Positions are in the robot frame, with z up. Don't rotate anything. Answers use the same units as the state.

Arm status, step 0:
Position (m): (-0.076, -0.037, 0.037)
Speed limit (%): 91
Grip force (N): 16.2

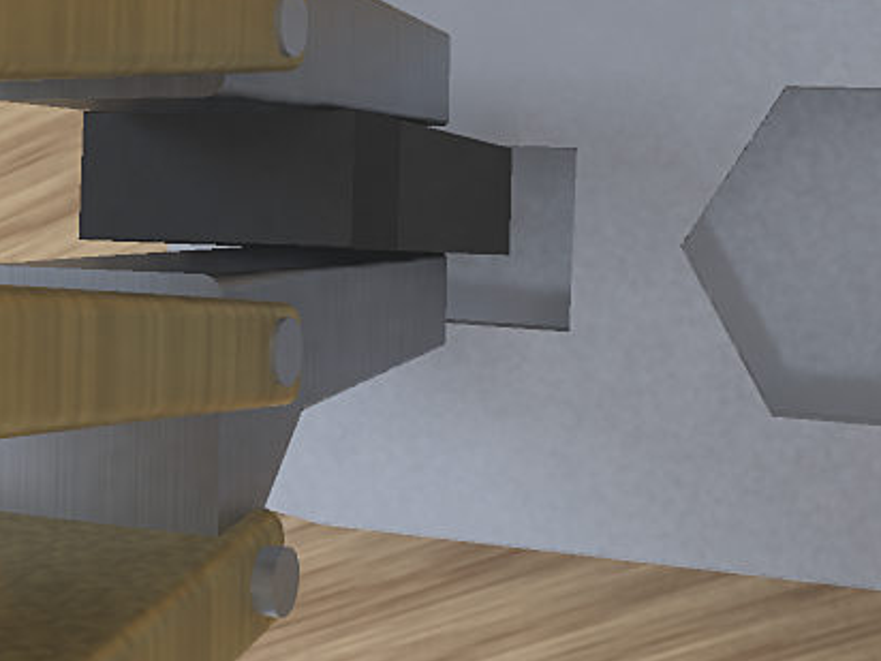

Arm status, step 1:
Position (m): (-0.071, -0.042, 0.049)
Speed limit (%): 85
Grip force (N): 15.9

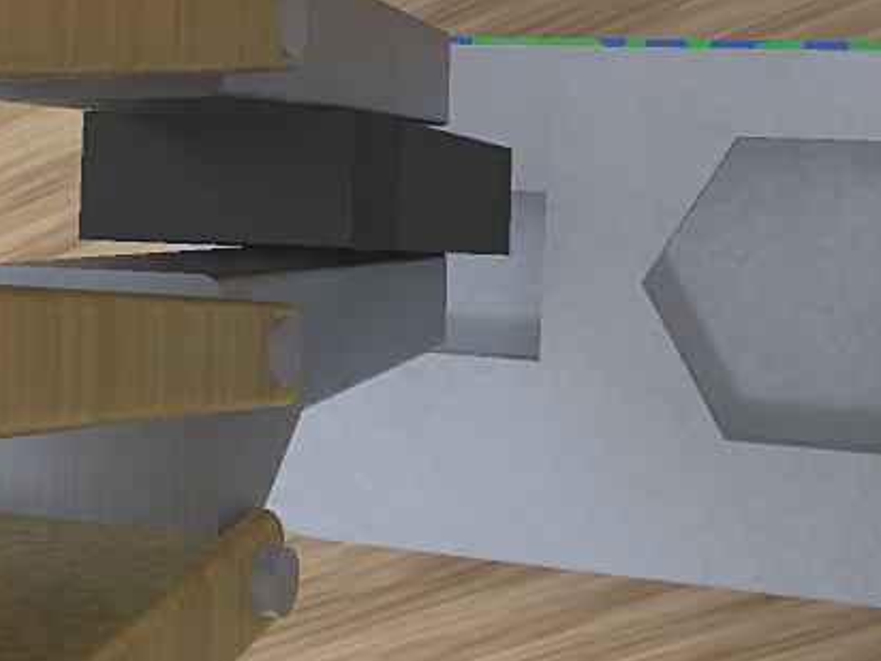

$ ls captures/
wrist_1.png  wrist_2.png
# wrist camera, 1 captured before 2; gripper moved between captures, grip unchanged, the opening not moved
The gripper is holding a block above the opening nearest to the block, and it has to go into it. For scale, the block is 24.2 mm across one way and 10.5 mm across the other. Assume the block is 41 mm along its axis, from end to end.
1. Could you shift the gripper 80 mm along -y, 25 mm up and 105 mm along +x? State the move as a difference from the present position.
(0.105, -0.080, 0.025)
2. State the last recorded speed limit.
85%
